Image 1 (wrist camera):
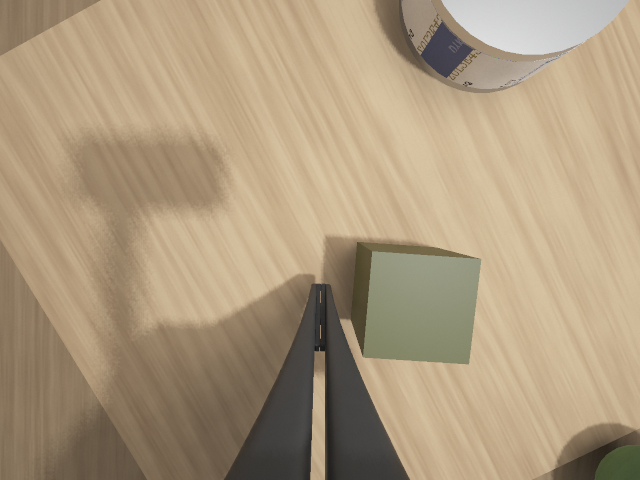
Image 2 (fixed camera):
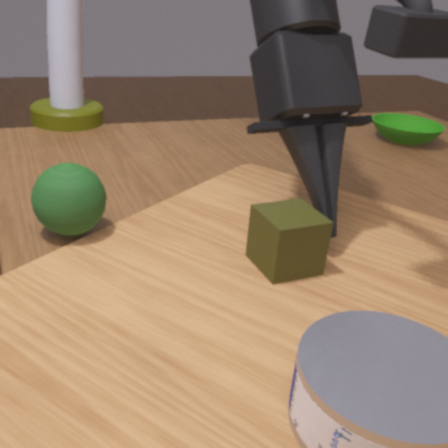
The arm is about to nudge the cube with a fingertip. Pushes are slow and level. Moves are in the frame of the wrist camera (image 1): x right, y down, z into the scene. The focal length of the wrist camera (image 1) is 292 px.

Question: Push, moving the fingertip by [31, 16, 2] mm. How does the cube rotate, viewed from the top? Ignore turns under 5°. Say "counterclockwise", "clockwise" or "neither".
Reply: counterclockwise

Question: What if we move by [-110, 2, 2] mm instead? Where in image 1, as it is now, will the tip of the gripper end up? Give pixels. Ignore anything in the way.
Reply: [90, 289]
